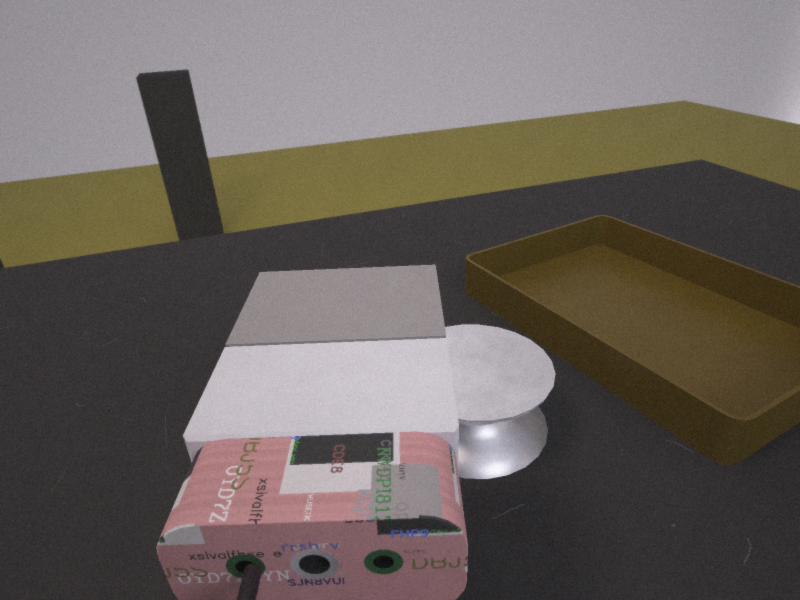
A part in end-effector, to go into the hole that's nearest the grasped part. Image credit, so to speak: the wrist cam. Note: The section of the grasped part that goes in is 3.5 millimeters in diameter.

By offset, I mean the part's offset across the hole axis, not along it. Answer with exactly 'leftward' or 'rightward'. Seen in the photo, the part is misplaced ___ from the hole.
rightward

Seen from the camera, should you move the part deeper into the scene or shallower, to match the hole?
Deeper
